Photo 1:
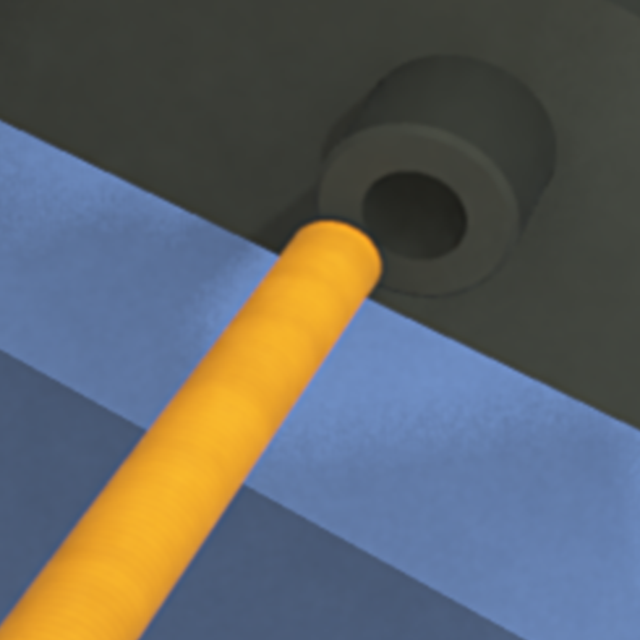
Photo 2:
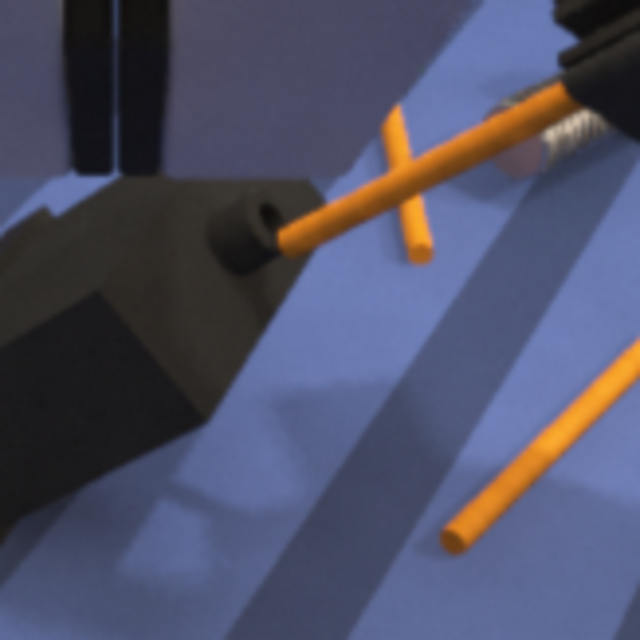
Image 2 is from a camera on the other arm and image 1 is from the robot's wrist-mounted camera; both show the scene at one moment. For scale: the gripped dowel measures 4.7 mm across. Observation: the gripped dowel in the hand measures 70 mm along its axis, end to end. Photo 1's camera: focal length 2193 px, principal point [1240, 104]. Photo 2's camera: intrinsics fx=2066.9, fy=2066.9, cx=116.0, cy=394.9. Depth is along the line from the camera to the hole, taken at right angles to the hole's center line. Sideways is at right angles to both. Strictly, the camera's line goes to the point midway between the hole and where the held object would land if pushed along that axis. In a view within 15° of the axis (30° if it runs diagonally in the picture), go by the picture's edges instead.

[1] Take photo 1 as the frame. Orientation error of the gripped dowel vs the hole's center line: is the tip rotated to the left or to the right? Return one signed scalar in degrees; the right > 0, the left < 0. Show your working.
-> Tip at [335, 260]
20 mm back along its center line: [168, 494]
If it were straight, that would be at [185, 494]
The difference has a component of 14.6 px to the left
At about 23.87 px/mm, that's 14.6 / 23.87 = 0.6 mm
Its rear end leans asin(0.6 / 20) = 2° that way, so its tip points to the right
So: 2

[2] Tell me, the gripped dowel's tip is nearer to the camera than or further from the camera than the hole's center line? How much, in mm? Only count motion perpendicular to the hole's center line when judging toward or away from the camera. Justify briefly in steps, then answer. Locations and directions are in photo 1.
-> Photo 1: tip at [335, 260], hole at [414, 215]
Photo 2: tip at [289, 244], hole at [272, 219]
Let g be the gap along the axis, d the offset away from photo 1's camera, and s the offset to the right in photo 1
s ≈ -2.2 mm
In photo 1 it looks 3.9 mm out along the axis: 0.57 g + 0.82 d + 0.01 s = 3.9
In photo 2 it looks 0.3 mm out along the axis: 0.84 g + 0.13 d + 0.53 s = 0.3
Solving: g = 1.1 mm, d = 4.0 mm
So: 4.0 mm further
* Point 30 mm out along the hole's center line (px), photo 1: [193, 587]
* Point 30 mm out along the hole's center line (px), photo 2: [432, 126]
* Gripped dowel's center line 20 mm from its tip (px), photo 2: [395, 188]
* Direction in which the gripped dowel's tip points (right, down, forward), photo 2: [-0.68, 0.34, 0.65]
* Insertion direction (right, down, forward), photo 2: [-0.68, 0.37, 0.63]
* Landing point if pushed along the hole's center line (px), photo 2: [283, 247]
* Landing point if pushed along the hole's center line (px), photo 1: [342, 248]

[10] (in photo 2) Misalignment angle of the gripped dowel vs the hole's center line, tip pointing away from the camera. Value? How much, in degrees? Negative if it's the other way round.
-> 1
